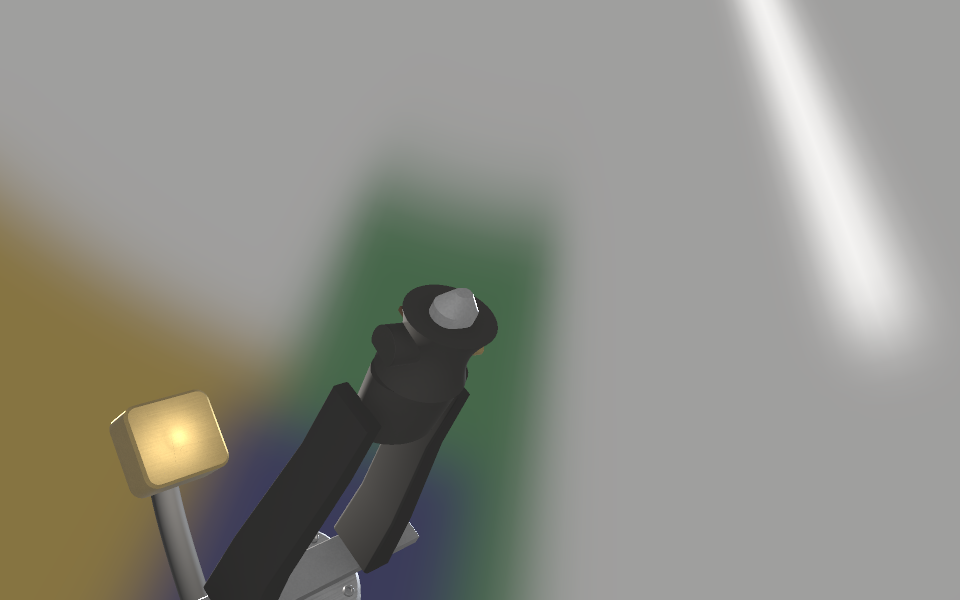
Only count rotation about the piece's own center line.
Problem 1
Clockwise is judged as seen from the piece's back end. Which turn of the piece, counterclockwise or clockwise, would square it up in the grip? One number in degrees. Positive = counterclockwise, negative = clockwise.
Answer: -9
